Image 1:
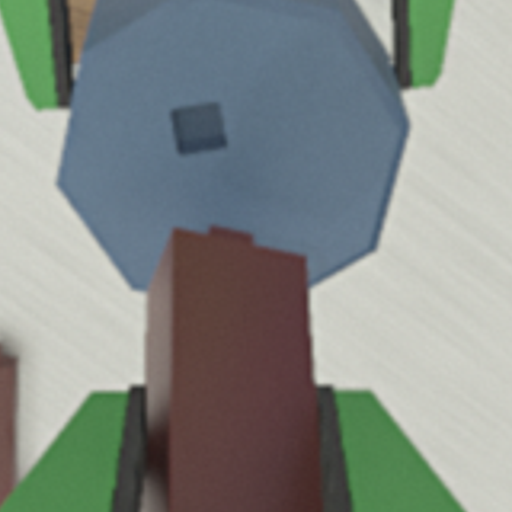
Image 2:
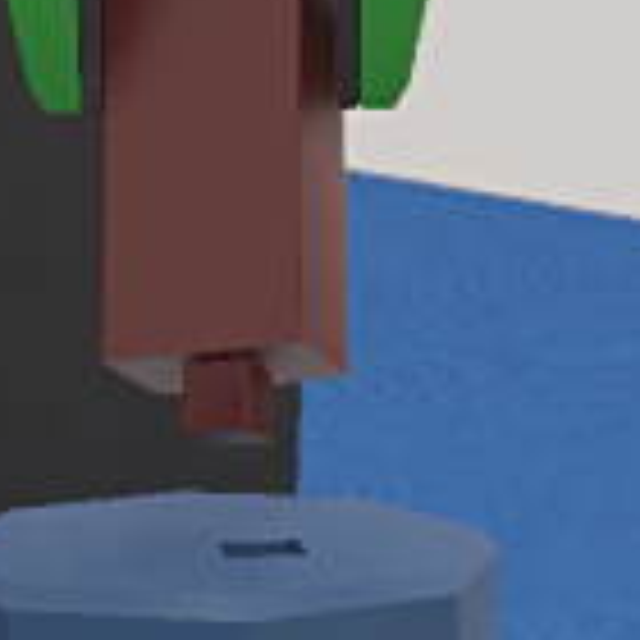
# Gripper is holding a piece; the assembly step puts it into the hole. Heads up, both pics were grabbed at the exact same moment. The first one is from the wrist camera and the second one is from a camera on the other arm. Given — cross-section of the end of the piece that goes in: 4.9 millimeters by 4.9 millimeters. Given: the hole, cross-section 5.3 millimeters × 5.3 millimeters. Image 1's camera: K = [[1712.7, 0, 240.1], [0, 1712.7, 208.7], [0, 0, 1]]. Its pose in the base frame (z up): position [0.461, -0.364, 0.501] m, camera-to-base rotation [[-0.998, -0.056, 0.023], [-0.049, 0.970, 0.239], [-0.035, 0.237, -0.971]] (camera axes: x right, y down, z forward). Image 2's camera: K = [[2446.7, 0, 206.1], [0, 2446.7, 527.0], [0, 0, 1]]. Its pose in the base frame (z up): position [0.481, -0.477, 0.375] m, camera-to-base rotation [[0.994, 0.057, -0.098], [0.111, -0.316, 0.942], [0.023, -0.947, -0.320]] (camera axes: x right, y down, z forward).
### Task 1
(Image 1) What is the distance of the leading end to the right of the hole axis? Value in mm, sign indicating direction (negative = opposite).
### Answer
3.0
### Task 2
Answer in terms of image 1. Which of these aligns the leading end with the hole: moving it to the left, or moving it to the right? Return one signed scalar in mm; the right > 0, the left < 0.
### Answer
-3.0
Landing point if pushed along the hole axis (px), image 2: (228, 517)
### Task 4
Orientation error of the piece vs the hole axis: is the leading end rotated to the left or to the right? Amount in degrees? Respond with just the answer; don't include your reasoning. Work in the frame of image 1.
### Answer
1° left
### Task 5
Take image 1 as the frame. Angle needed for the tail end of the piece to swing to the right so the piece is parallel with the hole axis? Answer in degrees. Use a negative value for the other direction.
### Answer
-1
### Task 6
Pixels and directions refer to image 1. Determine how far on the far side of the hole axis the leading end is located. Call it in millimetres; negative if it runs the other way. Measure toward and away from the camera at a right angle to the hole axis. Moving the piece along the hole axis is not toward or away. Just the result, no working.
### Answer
10.8
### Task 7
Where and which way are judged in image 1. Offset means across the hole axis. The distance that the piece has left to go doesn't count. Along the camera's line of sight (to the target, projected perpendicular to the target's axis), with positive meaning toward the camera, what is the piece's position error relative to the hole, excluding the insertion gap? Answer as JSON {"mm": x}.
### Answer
{"mm": -10.8}
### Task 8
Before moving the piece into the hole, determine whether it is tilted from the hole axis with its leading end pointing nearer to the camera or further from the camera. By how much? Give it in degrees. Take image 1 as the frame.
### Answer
21° nearer
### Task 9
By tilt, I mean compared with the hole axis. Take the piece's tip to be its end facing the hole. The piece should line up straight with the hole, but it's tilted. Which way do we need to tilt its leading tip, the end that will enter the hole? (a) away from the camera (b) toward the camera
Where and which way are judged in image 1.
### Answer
a
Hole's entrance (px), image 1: (198, 129)
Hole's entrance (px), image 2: (261, 548)
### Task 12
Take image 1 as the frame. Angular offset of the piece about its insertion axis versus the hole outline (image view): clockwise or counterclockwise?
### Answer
clockwise
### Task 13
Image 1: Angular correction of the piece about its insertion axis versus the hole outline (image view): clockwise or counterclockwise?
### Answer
counterclockwise
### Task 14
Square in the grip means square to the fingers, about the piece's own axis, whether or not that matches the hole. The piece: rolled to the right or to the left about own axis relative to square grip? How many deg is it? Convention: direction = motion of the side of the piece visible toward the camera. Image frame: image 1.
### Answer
18° right
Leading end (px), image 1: (225, 244)
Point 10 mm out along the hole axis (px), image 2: (260, 393)
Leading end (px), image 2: (227, 438)
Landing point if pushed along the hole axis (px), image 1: (225, 224)
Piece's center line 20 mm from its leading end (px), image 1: (228, 387)
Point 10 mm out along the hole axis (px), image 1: (197, 161)
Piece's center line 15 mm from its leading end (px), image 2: (226, 226)
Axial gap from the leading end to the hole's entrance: 5.5 mm
